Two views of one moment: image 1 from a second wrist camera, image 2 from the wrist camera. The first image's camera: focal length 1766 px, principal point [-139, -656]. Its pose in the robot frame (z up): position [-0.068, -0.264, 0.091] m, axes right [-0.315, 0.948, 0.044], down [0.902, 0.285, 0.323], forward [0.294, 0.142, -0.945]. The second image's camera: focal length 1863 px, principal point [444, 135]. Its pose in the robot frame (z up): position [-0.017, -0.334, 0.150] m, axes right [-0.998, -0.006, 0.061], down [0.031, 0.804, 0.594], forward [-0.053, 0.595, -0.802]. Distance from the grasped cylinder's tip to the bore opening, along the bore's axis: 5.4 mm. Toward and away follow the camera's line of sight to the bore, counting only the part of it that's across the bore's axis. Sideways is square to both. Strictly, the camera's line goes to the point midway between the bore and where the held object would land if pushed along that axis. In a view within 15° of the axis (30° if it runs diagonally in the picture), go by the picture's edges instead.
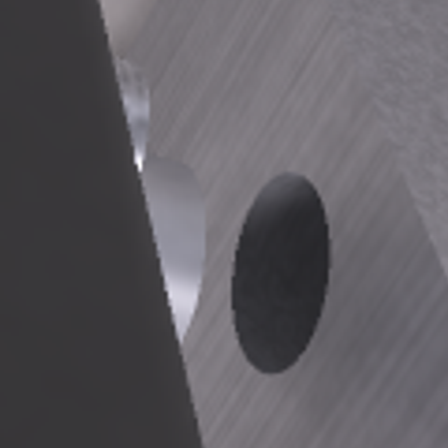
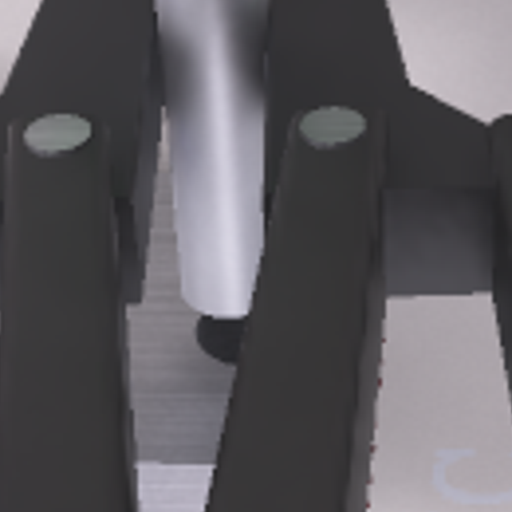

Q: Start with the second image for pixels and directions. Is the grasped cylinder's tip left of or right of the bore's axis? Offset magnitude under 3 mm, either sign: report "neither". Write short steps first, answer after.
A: Tip at [231, 285], bore at [245, 331]
Gap along the axis ≈ 5.4 mm
Pushed straight in, it lands at [230, 331]
Its miss has a component of 15.4 px left
Scale that way ≈ 11.12 px/mm
Offset = 15.4 / 11.12 = 1.4 mm
Answer: neither
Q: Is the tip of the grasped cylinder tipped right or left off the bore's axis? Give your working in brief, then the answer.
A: Tip at [231, 285]
20 mm back along its center line: [218, 95]
If it were straight, that would be at [237, 102]
The difference has a component of 18.9 px left
At about 12.2 px/mm, that's 18.9 / 12.2 = 1.5 mm
Its back end leans asin(1.5 / 20) = 4° that way, so its tip points right
Answer: right
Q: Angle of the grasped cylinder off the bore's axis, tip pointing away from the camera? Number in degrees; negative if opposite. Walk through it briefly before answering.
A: If it were straight, the grasped cylinder would be seen about 49° from end-on
It's seen about 52° from end-on
Its back end leans 52 - 49 = 3° away from the camera, so its tip points towards the camera
Answer: -3
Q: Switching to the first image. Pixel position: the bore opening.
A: [279, 270]
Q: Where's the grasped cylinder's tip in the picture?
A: [167, 260]
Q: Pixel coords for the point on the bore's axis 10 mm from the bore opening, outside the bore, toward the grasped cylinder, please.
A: [96, 214]
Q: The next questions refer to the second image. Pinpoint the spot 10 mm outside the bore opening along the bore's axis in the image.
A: [248, 246]
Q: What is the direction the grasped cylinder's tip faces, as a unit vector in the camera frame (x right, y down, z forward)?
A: [-0.01, 0.83, 0.56]
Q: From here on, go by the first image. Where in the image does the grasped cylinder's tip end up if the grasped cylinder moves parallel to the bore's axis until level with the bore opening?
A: [266, 290]
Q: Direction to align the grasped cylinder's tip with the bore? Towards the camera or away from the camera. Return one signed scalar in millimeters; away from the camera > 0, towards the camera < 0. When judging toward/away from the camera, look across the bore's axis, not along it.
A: -0.9
